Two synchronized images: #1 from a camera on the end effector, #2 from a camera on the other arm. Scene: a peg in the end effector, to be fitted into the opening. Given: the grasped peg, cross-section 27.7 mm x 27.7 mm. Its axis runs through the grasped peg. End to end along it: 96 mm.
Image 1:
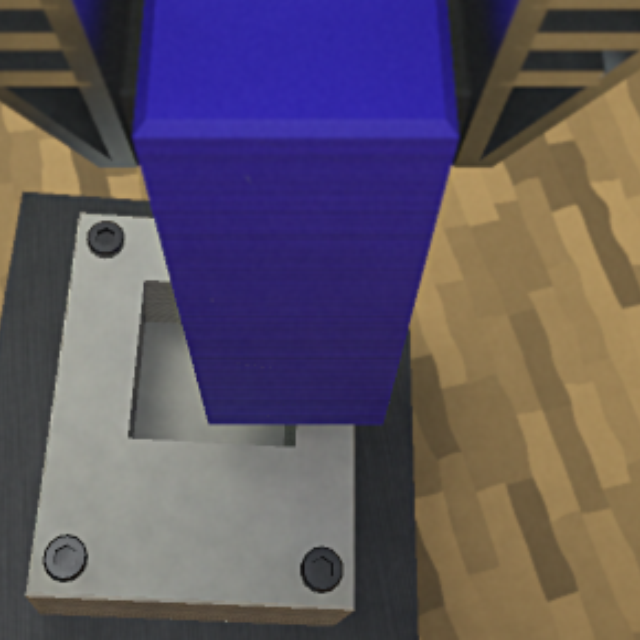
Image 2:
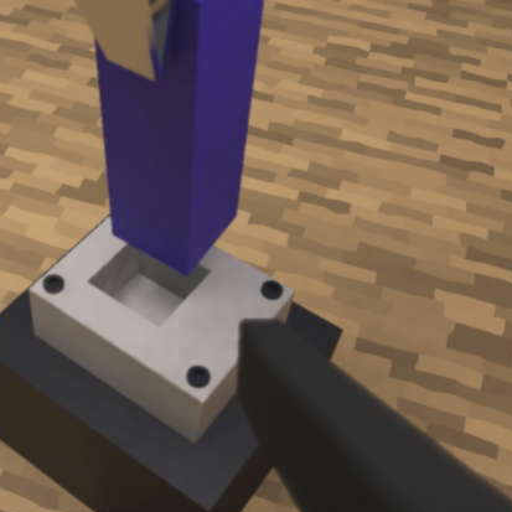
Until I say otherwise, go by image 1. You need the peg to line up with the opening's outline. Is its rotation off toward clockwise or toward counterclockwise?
It's off toward counterclockwise.
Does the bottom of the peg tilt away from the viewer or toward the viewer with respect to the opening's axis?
away
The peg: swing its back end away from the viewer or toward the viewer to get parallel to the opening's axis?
away
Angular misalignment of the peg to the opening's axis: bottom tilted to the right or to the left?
right
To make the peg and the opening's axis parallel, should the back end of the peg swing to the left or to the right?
right
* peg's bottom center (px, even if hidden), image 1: [295, 342]
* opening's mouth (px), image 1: [217, 360]
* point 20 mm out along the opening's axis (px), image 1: [223, 321]
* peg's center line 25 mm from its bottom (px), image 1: [295, 286]
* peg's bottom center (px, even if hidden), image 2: [174, 227]
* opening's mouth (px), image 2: [149, 276]
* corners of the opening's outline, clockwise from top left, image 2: [86, 281], [140, 230], [211, 271], [159, 327]
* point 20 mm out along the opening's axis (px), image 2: [152, 232]
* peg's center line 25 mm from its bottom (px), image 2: [175, 173]
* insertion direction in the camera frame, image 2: [-0.01, 0.62, 0.79]
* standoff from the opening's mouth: 11.7 mm
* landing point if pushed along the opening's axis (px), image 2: [172, 252]
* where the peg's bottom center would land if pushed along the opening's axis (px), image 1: [288, 364]
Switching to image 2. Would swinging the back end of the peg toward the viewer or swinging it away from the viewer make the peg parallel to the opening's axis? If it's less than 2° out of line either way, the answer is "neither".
away
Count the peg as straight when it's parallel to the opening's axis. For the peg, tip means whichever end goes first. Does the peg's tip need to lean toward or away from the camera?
It needs to lean toward the camera.
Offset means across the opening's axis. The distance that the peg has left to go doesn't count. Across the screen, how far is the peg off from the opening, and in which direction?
6.4 mm to the right
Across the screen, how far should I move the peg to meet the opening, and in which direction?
6.4 mm to the left
